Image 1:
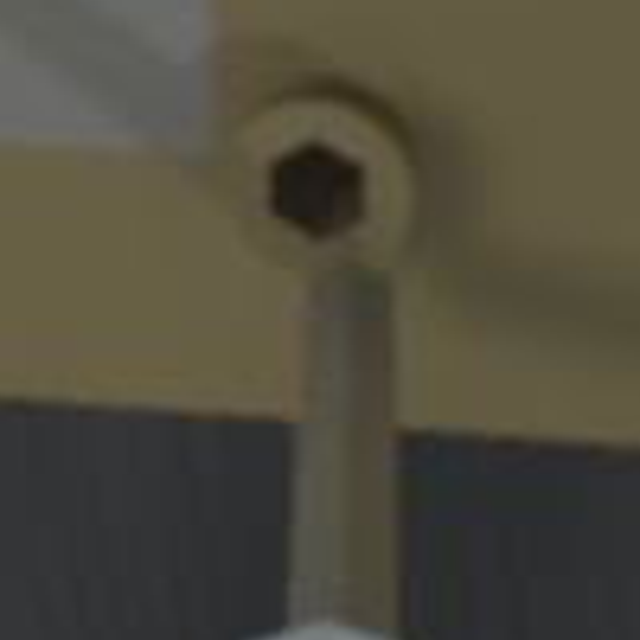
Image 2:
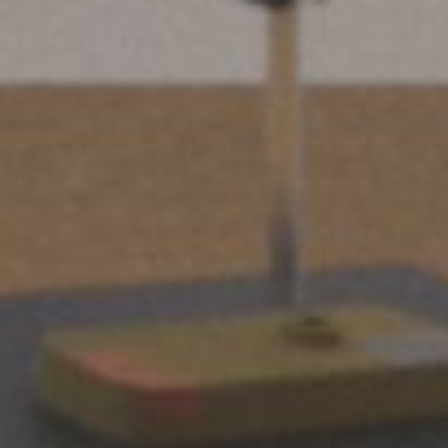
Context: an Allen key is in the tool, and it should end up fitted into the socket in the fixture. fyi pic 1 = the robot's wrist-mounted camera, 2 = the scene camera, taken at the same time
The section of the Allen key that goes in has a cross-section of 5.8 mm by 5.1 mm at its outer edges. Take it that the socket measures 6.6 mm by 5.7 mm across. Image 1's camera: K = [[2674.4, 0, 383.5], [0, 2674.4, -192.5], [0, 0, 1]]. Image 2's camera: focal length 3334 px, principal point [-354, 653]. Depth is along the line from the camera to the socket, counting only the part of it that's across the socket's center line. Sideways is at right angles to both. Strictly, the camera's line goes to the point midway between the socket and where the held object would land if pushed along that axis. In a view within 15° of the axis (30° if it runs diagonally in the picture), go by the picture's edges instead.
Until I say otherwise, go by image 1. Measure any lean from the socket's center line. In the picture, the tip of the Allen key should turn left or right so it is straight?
right
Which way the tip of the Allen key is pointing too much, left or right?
It points too much to the left.
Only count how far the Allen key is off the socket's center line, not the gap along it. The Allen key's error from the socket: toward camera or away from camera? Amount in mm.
Away from camera, 4.6 mm.
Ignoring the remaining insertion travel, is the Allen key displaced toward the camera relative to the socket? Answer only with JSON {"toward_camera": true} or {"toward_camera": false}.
{"toward_camera": false}
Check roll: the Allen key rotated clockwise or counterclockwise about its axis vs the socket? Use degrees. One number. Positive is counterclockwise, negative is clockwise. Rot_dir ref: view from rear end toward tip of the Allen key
-1
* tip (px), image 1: [351, 300]
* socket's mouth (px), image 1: [317, 191]
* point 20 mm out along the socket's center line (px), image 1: [237, 357]
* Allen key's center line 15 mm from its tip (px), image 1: [347, 437]
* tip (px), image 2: [285, 303]
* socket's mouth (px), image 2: [313, 321]
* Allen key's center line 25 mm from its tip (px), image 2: [284, 172]
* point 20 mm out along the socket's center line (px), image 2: [330, 214]
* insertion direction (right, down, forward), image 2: [-0.08, 0.93, 0.37]
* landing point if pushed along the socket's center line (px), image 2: [283, 313]
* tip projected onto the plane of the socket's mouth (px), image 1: [357, 285]
